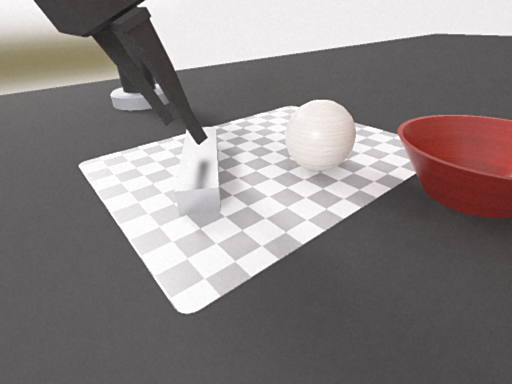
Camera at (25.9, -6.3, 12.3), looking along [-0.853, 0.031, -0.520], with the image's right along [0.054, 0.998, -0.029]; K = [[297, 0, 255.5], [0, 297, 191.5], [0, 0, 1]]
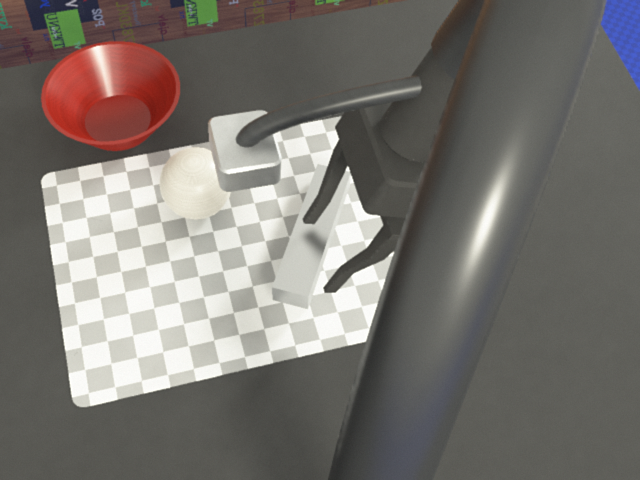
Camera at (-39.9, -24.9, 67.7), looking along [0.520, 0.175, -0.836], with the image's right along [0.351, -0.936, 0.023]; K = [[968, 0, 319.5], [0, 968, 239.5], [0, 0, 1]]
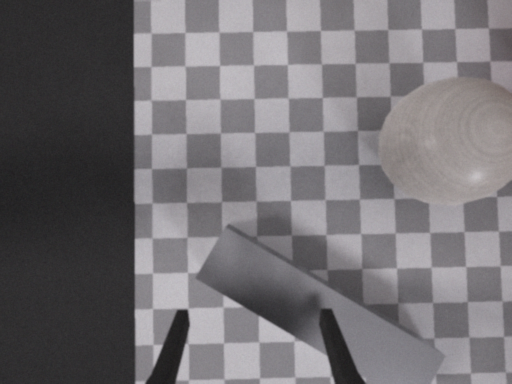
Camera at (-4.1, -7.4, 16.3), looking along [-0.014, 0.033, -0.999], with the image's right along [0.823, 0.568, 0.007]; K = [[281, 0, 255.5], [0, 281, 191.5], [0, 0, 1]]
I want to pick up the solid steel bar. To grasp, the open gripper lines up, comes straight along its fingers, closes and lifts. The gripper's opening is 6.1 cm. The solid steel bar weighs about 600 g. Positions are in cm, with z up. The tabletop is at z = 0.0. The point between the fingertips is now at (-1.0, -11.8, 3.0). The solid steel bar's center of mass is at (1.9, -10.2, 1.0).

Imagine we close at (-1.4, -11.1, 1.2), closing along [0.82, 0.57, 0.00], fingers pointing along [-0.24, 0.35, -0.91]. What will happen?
A finger hits the solid steel bar on the way in.
